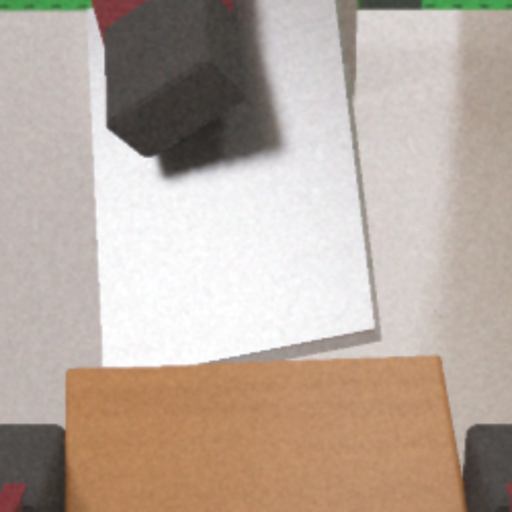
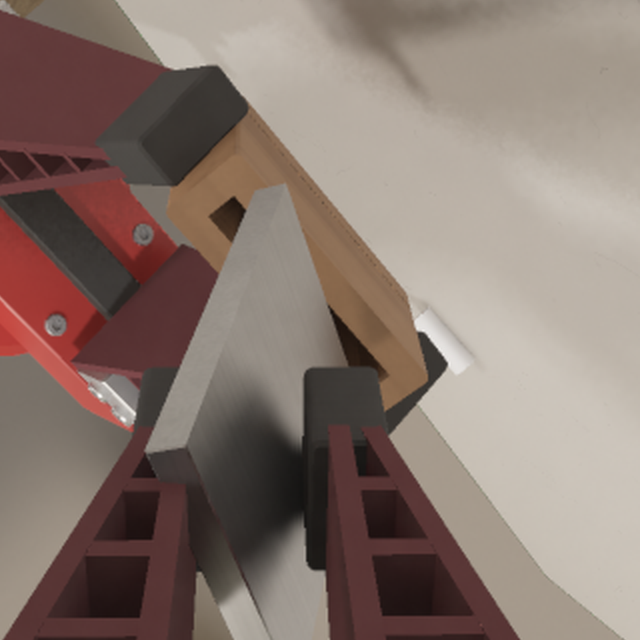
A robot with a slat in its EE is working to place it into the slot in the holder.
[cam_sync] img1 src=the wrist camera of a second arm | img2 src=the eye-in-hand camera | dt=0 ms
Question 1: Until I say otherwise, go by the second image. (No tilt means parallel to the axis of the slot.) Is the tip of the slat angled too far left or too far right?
Too far right

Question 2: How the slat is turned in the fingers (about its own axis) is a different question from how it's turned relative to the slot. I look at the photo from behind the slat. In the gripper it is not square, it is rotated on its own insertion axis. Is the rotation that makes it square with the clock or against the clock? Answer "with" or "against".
with

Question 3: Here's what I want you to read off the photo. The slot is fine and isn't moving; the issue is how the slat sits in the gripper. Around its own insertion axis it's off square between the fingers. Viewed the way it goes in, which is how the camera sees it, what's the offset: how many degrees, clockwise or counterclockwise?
19 degrees counterclockwise

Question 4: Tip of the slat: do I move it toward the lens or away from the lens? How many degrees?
Away from the lens, 6°

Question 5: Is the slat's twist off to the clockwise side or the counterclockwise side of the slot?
clockwise

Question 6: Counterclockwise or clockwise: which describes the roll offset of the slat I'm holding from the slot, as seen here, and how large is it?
Clockwise, 21°.

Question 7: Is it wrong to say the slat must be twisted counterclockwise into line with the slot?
No

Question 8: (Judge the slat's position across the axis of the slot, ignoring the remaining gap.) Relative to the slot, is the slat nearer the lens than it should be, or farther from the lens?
Nearer

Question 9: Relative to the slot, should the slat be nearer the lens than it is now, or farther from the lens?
Farther

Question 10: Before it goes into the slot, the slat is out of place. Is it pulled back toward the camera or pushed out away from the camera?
Pulled back

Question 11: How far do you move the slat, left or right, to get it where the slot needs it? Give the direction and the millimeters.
1 mm left
